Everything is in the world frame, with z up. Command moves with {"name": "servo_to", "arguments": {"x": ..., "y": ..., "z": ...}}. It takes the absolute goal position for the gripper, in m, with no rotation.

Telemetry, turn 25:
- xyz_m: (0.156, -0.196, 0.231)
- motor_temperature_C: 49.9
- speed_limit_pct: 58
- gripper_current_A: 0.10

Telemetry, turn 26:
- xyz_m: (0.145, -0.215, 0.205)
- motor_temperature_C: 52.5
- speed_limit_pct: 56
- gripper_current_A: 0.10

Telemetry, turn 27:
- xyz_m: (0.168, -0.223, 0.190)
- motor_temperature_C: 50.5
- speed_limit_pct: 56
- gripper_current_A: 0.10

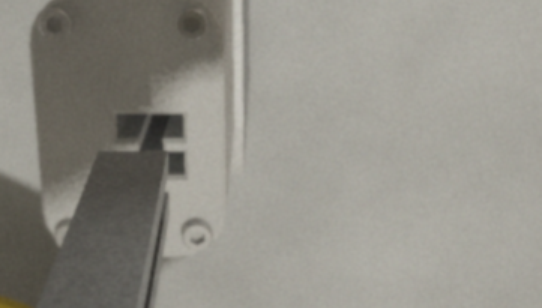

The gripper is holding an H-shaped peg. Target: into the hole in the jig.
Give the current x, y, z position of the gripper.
(0.168, -0.223, 0.190)
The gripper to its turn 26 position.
{"name": "servo_to", "arguments": {"x": 0.145, "y": -0.215, "z": 0.205}}
